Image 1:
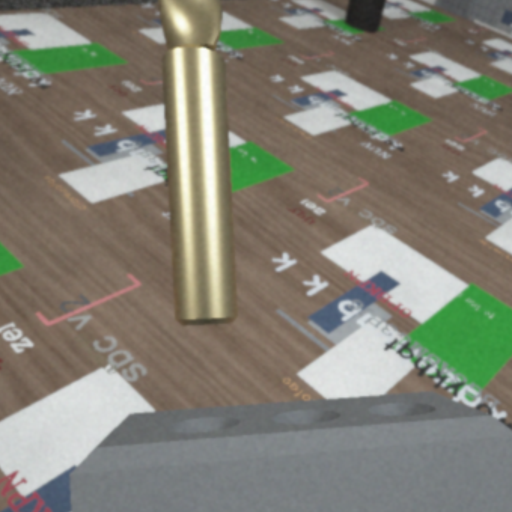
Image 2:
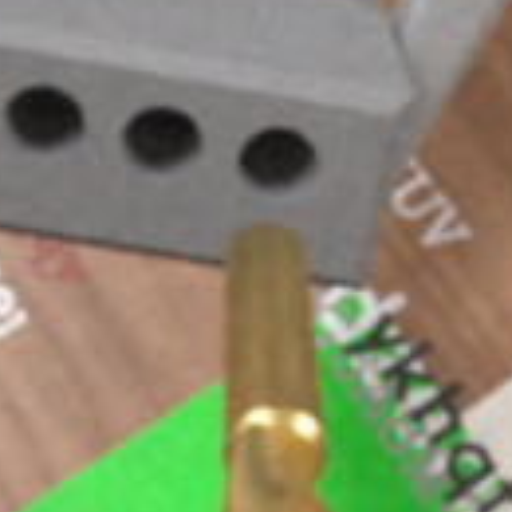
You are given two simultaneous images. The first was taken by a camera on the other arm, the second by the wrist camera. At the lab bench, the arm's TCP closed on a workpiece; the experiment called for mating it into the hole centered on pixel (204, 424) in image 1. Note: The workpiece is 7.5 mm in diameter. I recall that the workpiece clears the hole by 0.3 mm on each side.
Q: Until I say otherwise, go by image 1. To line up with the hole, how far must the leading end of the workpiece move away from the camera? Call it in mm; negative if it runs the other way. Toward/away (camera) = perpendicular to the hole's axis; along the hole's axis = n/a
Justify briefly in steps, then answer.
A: Image 1: leading end at x=207, y=324, hole at x=204, y=424
Image 2: leading end at x=264, y=256, hole at x=277, y=164
Let g be the gap along the axis, d the offset away from image 1's camera, and s the offset to the right in image 1
s ≈ 0.9 mm
In image 1 it looks 11.8 mm out along the axis: 0.98 g + 0.2 d = 11.8
In image 2 it looks 8.1 mm out along the axis: 0.39 g + 0.9 d - 0.2 s = 8.1
Solving: g = 11.1 mm, d = 4.4 mm
Answer: -4.4
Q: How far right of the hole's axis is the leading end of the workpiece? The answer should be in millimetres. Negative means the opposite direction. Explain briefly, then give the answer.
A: Leading end at x=207, y=324, hole at x=204, y=424
Gap along the axis ≈ 11.1 mm
Pushed straight in, it lands at x=211, y=416
Its miss has a component of 7.7 px right
Scale that way ≈ 8.81 px/mm
Offset = 7.7 / 8.81 = 0.9 mm
Answer: 0.9
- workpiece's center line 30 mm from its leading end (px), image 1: x=194, y=72
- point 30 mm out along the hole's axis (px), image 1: x=190, y=155
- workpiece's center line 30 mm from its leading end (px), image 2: x=274, y=445
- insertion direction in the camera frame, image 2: [-0.06, -0.30, 0.95]
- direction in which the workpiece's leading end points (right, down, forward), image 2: [-0.06, -0.30, 0.95]
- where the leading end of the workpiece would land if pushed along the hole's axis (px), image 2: x=262, y=205
